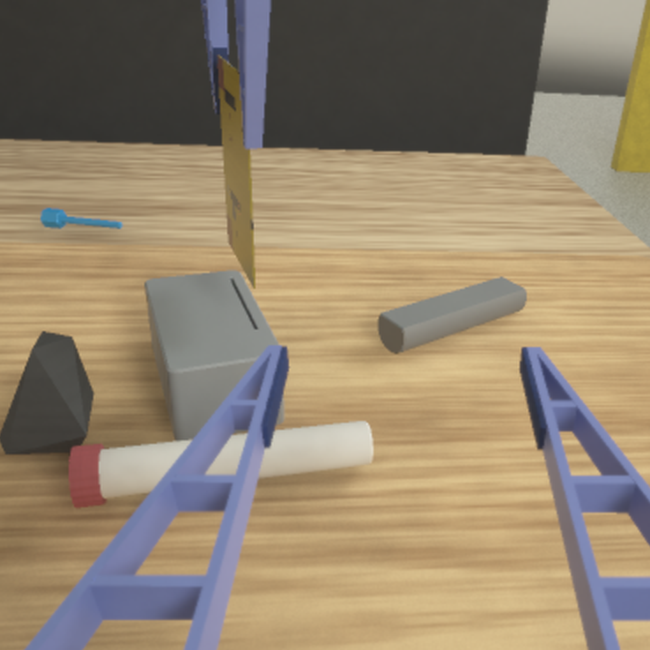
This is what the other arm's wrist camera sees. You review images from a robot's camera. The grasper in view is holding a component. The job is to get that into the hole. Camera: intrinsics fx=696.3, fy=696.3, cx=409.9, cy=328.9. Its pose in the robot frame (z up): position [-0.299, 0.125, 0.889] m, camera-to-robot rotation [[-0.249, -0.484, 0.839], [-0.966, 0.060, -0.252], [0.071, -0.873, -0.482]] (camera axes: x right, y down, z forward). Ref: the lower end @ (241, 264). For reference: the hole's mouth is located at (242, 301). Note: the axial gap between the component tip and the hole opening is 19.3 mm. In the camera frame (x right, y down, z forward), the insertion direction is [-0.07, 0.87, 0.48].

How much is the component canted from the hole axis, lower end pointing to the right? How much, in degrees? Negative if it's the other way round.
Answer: 0
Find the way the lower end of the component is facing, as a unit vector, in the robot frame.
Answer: [0.00, 0.00, -1.00]
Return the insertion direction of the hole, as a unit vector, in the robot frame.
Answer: [0.00, 0.00, -1.00]
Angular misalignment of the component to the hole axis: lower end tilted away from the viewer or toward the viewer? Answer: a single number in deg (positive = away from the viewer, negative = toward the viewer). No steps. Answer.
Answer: 0
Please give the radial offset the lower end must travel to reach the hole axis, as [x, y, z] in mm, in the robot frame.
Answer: [0.0, 0.1, 0.0]
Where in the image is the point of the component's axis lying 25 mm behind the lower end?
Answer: (238, 211)
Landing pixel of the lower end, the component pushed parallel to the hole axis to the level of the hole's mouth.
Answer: (242, 301)
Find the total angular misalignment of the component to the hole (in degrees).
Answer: 0
